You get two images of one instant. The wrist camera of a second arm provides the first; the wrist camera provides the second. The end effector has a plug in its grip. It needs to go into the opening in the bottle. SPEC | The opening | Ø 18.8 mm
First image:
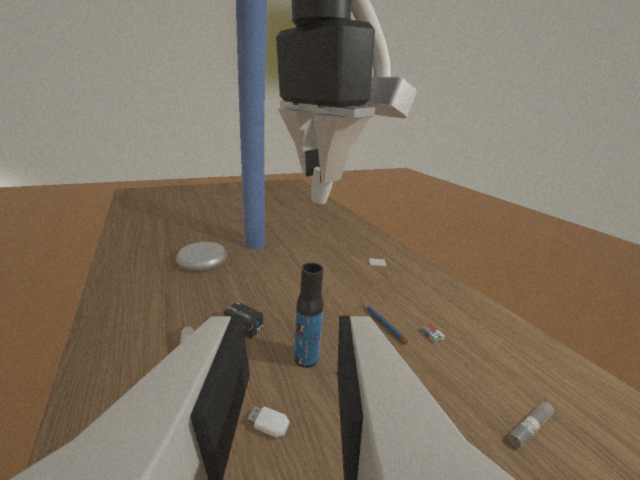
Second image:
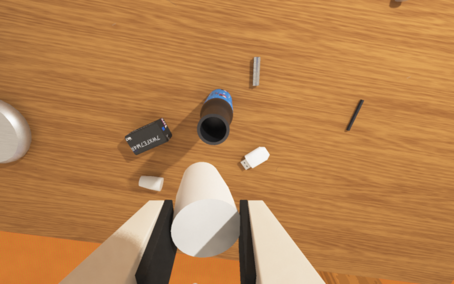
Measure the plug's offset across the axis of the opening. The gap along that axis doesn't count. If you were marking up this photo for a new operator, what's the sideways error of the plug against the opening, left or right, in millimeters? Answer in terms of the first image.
Right, 1.3 mm
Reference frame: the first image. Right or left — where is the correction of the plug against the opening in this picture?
Left
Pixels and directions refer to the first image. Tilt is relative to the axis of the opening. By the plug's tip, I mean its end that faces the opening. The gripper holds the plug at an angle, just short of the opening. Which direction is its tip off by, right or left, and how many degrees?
Left, 7 degrees
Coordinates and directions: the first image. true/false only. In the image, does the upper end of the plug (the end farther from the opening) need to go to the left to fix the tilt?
true
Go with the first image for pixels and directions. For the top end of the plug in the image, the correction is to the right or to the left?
left
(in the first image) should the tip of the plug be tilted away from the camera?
no
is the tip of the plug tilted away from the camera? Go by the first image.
yes
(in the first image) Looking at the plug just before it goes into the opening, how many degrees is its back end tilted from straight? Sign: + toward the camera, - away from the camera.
+7°
